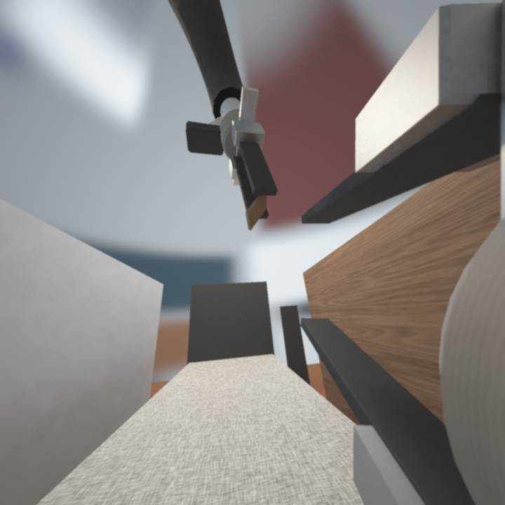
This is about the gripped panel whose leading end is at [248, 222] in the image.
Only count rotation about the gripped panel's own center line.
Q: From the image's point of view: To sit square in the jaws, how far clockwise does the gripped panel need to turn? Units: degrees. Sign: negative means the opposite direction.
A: 13

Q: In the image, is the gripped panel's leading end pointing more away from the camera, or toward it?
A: toward

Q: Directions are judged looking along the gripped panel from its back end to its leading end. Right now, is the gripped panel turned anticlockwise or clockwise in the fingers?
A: clockwise
